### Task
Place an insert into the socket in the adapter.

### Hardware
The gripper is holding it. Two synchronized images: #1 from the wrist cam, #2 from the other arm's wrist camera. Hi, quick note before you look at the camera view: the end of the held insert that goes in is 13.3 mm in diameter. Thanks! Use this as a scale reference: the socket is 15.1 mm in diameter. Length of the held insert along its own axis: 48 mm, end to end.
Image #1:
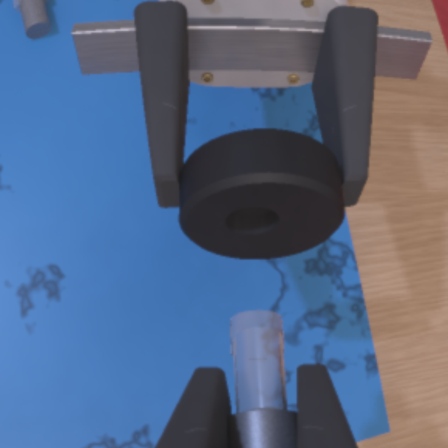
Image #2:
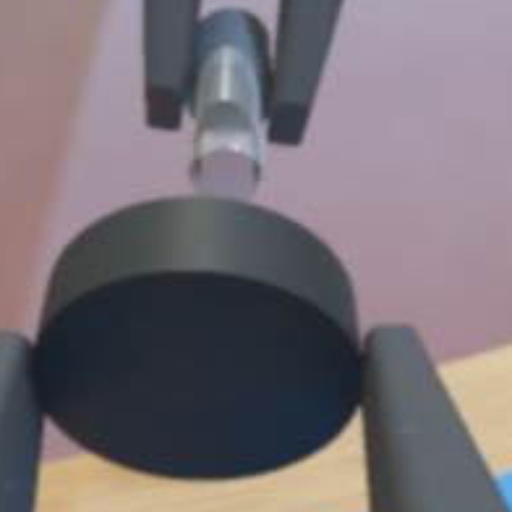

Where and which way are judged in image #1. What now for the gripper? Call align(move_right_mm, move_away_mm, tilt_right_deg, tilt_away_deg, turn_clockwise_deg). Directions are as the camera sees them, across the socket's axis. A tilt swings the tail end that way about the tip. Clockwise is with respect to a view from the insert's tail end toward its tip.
align(0.4, 0.3, 0, 0, 0)
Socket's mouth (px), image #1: (252, 221)
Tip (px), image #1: (255, 318)
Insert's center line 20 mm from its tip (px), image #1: (260, 396)
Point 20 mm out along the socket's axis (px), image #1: (255, 288)
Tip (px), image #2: (226, 177)
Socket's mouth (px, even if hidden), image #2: (219, 295)
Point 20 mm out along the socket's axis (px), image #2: (222, 210)
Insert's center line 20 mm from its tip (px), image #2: (228, 113)
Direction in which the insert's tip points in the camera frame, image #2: [0.02, 0.62, -0.78]
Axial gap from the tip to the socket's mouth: 28.5 mm
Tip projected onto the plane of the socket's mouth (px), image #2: (222, 294)
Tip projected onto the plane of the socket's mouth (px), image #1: (251, 220)
